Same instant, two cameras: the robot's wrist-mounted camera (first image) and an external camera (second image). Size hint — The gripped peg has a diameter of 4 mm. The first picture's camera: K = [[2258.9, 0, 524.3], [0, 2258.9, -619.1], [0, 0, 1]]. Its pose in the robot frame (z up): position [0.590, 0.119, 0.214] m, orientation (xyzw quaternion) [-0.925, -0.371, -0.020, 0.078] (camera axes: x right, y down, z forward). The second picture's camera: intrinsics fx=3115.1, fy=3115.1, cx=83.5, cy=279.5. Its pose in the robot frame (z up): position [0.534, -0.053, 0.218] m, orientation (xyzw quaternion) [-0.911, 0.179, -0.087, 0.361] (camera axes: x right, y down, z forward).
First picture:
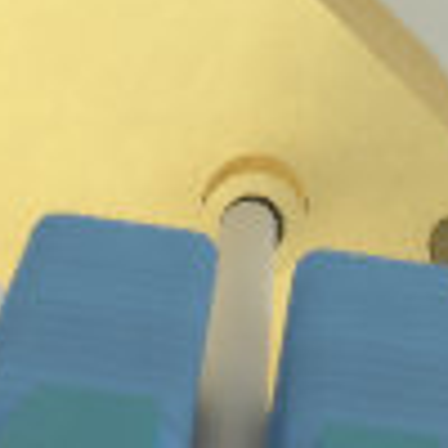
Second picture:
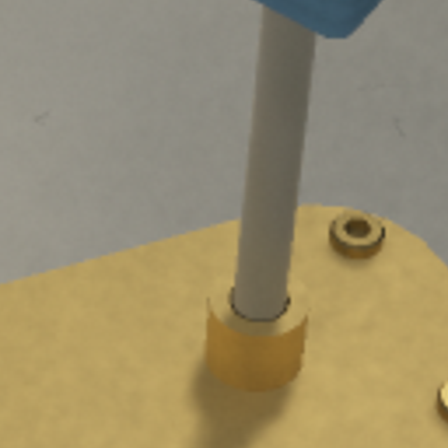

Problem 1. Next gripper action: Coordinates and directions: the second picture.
It's lined up and straight, so push it straight in.
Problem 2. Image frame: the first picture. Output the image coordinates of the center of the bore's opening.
[251, 228]
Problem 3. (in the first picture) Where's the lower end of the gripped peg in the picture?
[247, 230]
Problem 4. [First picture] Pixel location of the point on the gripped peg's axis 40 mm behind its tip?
[230, 414]
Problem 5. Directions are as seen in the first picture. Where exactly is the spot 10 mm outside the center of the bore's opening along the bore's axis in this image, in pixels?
[247, 264]
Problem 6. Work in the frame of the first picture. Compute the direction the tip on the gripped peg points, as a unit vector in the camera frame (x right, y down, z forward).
[-0.10, 0.13, 0.99]
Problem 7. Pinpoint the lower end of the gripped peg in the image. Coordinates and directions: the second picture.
[259, 301]
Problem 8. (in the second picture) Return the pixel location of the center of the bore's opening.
[259, 299]
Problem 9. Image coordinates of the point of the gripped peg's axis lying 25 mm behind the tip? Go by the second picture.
[285, 55]
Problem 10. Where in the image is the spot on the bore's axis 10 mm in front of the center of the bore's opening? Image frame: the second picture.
[268, 206]
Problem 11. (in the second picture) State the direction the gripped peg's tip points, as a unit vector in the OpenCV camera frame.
[-0.03, 0.69, 0.72]
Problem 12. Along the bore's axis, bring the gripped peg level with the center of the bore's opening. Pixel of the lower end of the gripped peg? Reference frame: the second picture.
[259, 302]
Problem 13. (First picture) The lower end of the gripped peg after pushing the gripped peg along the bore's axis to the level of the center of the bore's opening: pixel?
[247, 229]
